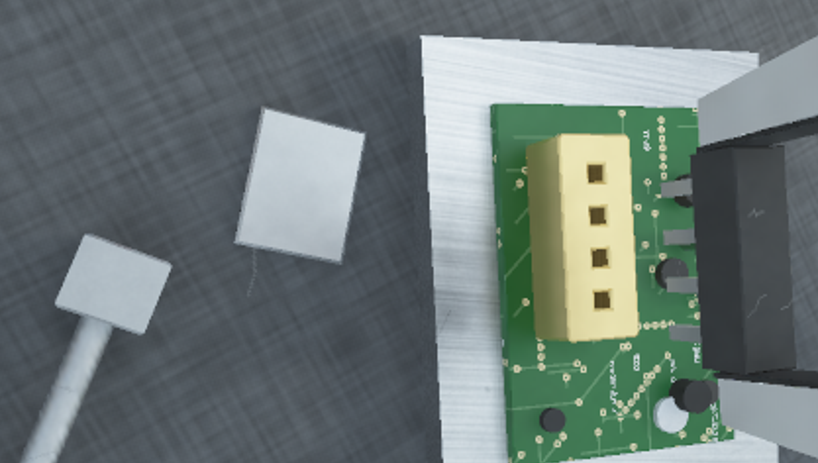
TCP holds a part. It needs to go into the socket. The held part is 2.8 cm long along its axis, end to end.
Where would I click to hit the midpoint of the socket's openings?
x=599, y=236

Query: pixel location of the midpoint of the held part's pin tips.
x=671, y=261

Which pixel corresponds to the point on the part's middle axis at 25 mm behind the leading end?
x=754, y=259

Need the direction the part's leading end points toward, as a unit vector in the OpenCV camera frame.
[-0.44, -0.01, 0.90]

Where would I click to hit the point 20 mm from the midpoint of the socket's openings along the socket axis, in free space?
x=649, y=230

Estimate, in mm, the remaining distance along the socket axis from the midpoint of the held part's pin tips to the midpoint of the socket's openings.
24.9 mm

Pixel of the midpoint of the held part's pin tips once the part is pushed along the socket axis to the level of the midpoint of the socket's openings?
x=607, y=265

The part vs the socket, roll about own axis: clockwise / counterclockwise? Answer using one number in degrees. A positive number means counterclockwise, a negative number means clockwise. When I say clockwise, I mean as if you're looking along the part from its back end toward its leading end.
1

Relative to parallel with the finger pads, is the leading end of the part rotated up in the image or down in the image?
up

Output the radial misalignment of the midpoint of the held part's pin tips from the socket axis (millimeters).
5.6 mm
